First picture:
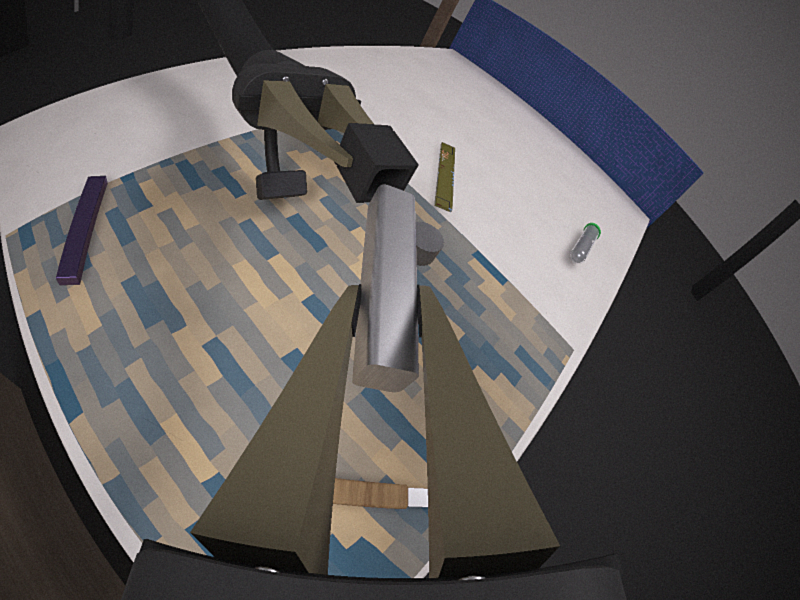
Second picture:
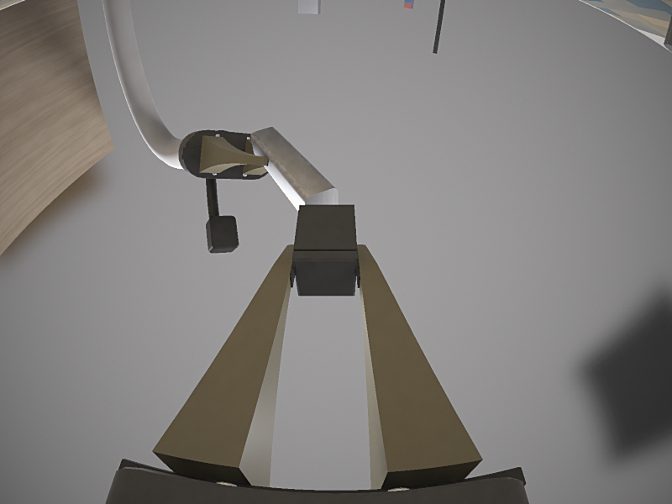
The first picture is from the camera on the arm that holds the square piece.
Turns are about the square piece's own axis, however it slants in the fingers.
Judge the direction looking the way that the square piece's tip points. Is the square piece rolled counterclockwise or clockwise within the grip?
clockwise
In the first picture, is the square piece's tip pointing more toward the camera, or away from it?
away
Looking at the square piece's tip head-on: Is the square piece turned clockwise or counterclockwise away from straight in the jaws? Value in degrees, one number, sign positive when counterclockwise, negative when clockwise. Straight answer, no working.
+25
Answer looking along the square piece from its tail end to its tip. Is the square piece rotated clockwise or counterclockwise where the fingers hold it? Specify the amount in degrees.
clockwise, 25 degrees
